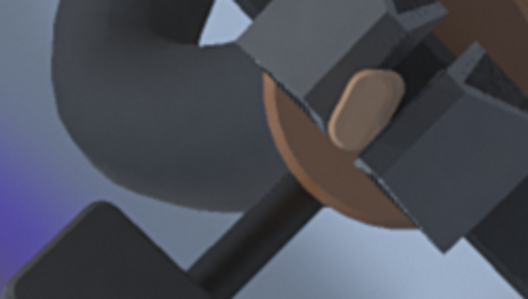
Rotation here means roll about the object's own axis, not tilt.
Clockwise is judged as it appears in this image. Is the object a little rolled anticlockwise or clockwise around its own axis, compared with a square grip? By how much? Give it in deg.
anticlockwise, 17°
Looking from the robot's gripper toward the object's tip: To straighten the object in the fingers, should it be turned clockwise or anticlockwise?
anticlockwise
